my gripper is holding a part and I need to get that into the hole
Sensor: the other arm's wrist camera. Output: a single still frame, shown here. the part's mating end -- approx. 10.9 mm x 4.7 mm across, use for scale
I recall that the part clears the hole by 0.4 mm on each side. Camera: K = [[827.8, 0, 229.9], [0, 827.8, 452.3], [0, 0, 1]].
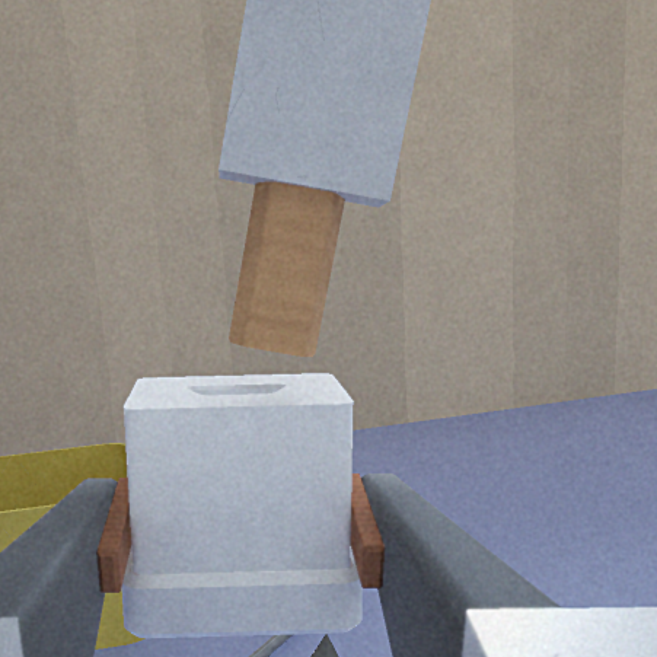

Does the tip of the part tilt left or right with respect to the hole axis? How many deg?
11 degrees left
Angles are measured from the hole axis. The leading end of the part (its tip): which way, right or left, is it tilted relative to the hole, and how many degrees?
Left, 11°
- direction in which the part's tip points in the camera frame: [-0.17, 0.97, 0.18]
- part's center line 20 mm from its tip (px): (303, 181)
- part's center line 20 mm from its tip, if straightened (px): (270, 177)
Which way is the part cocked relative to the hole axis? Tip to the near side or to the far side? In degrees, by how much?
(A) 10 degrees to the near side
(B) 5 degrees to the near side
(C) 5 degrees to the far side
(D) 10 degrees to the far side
B
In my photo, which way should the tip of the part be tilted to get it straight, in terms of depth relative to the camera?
Away from the camera
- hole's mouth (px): (236, 389)
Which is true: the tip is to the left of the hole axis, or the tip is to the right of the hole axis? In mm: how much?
4 mm right
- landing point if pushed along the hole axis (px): (272, 390)
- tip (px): (272, 350)
